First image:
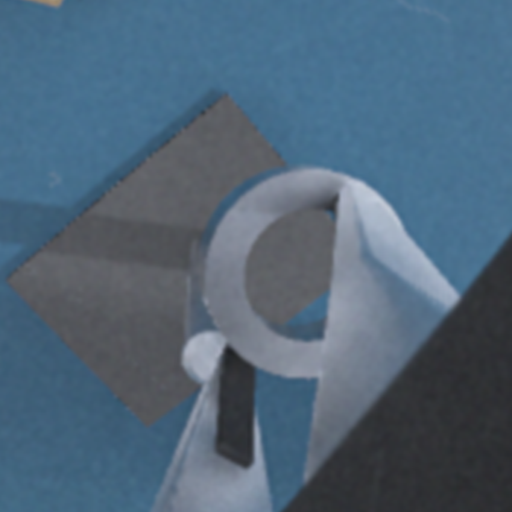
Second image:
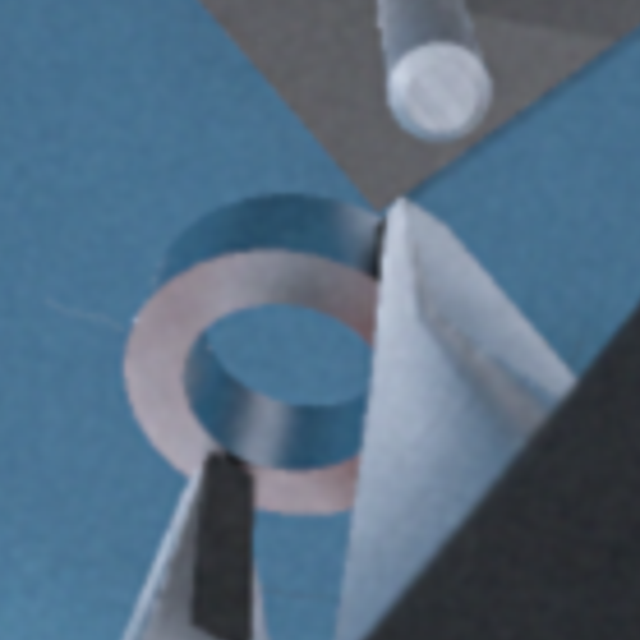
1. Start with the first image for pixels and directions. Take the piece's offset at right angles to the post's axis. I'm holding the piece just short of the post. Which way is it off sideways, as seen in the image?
Right.
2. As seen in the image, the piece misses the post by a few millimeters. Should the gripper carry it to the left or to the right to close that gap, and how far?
To the left, 15.9 mm
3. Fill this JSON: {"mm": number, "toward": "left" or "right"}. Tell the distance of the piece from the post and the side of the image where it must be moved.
{"mm": 15.9, "toward": "left"}
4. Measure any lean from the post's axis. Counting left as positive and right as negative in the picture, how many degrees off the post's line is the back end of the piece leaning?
-8°
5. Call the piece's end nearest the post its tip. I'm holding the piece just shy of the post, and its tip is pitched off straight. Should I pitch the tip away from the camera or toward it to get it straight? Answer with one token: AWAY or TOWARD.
TOWARD
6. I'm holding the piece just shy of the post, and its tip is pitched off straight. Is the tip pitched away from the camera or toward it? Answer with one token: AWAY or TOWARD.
AWAY
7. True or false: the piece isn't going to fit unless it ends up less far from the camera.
False
